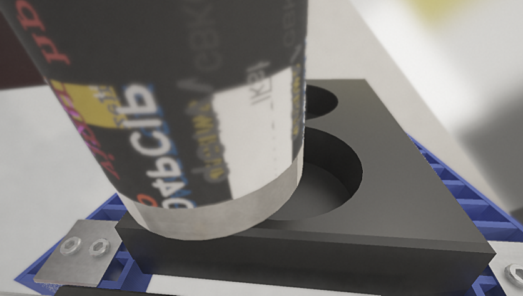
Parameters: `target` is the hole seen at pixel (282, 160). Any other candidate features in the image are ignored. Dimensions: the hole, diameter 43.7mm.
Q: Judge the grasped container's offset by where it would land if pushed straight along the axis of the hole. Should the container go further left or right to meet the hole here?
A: right

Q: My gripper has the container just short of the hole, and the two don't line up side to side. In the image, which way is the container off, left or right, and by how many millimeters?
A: Left, 17.3 mm

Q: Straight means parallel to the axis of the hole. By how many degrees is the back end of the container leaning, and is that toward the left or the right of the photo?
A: 2°, toward the left.

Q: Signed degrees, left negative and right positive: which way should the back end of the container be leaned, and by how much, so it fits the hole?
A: +2°

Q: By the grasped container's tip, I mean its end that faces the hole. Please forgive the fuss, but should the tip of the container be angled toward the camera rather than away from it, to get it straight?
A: Yes

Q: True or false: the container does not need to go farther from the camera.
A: False
